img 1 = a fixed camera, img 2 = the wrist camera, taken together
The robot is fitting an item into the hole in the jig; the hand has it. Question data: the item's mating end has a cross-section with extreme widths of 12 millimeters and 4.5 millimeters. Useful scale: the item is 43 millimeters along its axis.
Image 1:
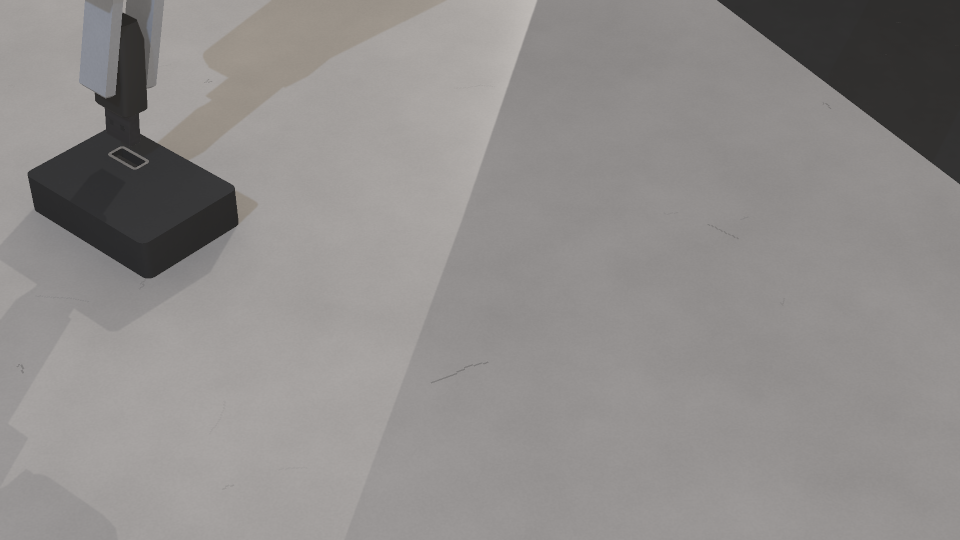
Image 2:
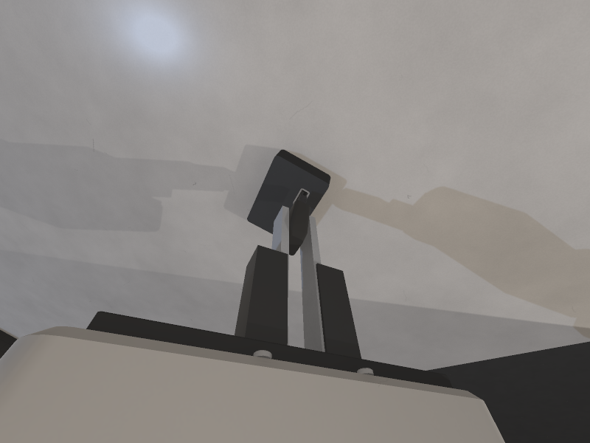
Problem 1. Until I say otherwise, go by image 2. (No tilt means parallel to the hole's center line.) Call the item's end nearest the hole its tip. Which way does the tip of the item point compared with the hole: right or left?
Left
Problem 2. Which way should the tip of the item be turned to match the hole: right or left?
Right
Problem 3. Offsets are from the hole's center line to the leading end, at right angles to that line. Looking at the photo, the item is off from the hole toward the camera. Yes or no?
Yes
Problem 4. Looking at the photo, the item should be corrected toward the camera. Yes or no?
No
